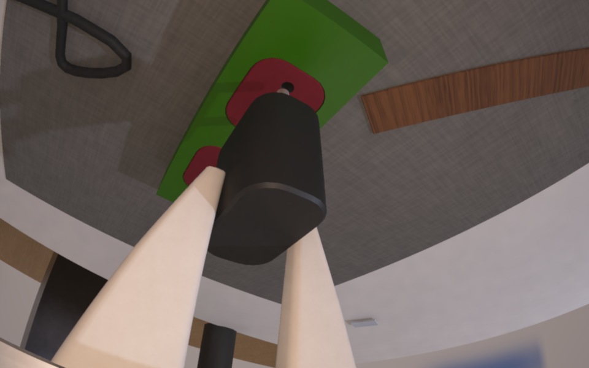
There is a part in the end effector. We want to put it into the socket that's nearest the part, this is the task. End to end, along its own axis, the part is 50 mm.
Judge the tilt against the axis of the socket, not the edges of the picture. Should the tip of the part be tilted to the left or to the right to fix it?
The tip should be tilted to the right.
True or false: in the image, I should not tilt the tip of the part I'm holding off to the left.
True
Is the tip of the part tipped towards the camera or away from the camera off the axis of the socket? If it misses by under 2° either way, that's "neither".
neither
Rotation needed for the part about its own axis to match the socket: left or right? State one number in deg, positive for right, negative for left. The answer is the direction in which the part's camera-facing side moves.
1.2
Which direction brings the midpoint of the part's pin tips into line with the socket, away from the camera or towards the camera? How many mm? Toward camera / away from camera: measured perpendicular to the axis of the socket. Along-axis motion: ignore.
0.5 mm away
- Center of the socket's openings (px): (273, 105)
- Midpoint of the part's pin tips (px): (268, 111)
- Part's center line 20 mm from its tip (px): (264, 150)
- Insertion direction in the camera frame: [0.07, -0.76, 0.64]
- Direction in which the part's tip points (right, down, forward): [0.00, -0.76, 0.65]
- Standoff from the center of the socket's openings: 5.2 mm
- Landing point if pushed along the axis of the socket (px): (270, 103)
